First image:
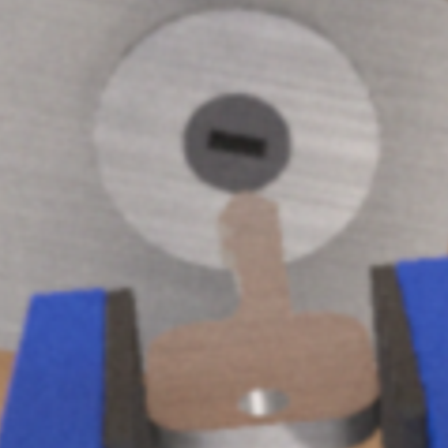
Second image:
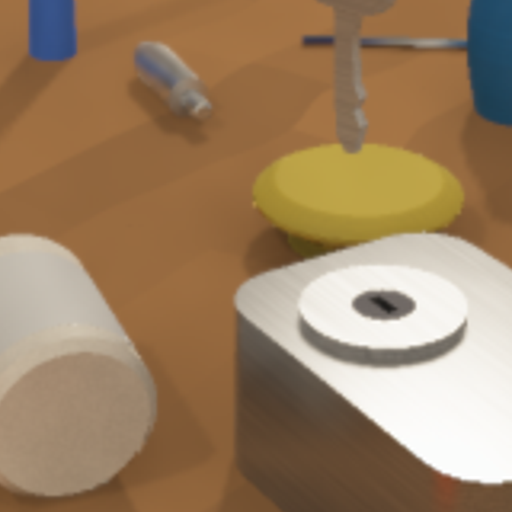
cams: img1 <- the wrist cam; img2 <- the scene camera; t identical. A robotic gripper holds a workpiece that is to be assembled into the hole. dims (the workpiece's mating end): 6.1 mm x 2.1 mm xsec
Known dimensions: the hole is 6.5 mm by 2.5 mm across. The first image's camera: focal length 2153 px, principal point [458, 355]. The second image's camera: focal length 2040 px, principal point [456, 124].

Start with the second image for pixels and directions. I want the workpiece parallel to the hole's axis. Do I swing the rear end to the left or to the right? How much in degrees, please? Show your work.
Leading end at [352, 151]
20 mm back along its center line: [351, 44]
If it were straight, that would be at [356, 46]
The difference has a component of 4.8 px to the left
At about 5.79 px/mm, that's 4.8 / 5.79 = 0.8 mm
Its rear end leans asin(0.8 / 20) = 2° that way, so its leading end points to the right
So: right, 2°

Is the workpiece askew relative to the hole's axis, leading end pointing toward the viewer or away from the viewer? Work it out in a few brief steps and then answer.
If it were straight, the workpiece would be seen about 65° from end-on
It's seen about 67° from end-on
Its rear end leans 67 - 65 = 2° away from the viewer, so its leading end points toward the viewer
So: toward

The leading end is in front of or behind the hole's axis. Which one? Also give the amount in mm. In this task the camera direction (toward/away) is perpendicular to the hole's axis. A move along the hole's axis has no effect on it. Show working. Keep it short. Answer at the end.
The second image: leading end at [352, 151], hole at [383, 304]
The first image: leading end at [244, 203], hole at [237, 144]
Let g be the gap along the axis, d the offset away from the second image's camera, and s the offset to the right in the second image
s ≈ -6.6 mm
In the second image it looks 26.8 mm out along the axis: 0.87 g + 0.49 d = 26.8
In the first image it looks 1.0 mm across the axis (right is positive): 0.73 d - 0.68 s = 1.0
Solving: g = 33.5 mm, d = -4.8 mm
So: in front, 4.8 mm

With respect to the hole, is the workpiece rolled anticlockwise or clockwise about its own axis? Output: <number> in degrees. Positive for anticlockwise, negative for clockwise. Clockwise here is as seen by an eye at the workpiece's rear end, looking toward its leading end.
15

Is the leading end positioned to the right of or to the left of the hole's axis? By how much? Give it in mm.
left, 6.6 mm

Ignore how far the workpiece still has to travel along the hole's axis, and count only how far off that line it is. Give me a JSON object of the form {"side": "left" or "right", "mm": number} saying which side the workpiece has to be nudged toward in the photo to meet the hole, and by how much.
{"side": "right", "mm": 6.6}
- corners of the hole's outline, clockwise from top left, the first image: [210, 128], [268, 139], [264, 159], [206, 148]
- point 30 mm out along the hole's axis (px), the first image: [231, 262]
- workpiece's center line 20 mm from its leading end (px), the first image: [253, 297]
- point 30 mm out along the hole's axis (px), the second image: [389, 158]
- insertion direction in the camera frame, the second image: [-0.05, 0.91, 0.41]
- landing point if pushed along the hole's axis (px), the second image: [347, 316]
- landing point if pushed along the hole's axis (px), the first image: [249, 76]

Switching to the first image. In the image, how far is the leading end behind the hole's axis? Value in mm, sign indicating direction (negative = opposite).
-8.1

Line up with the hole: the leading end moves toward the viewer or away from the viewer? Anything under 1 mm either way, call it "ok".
away
